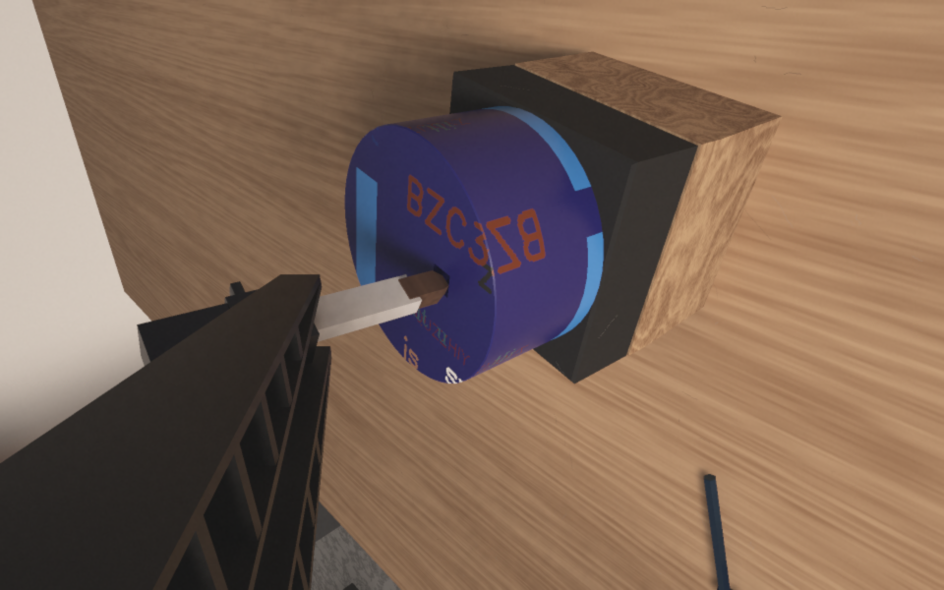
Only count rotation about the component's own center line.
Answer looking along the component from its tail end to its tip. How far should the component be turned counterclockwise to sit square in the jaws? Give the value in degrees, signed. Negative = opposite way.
27
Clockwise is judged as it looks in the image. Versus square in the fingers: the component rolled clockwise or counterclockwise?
clockwise
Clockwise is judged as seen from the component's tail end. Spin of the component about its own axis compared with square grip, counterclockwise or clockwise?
clockwise
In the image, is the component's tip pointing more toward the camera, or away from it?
away
